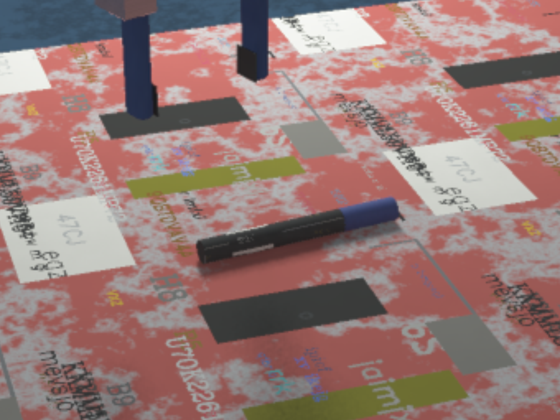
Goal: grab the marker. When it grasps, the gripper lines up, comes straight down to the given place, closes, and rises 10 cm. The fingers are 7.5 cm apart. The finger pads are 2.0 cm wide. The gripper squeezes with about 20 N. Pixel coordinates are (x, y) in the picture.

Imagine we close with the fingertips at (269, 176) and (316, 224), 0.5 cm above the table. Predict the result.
A finger hits the marker on the way in.
